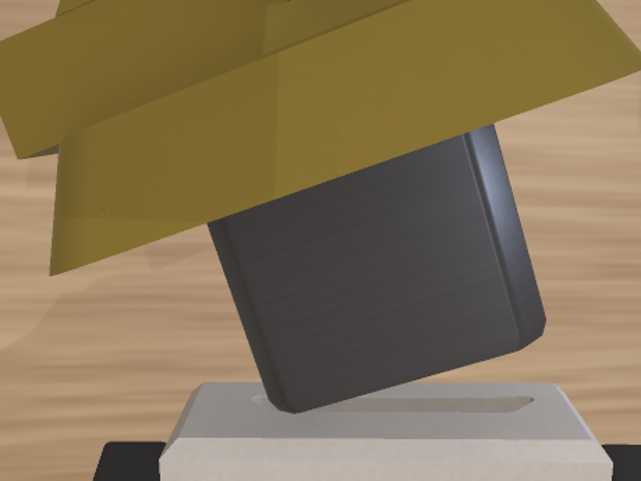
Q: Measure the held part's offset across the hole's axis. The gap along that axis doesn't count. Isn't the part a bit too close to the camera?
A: Yes
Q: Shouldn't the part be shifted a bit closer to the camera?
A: No
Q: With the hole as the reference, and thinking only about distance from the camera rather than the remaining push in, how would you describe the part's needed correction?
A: Further from the camera
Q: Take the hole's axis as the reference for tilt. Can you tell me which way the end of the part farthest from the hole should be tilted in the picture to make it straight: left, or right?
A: Right
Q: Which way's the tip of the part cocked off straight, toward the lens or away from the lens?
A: Toward
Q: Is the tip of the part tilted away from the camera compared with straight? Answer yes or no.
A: no
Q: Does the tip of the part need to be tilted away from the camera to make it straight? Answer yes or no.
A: yes
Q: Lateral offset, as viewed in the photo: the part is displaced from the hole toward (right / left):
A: Right
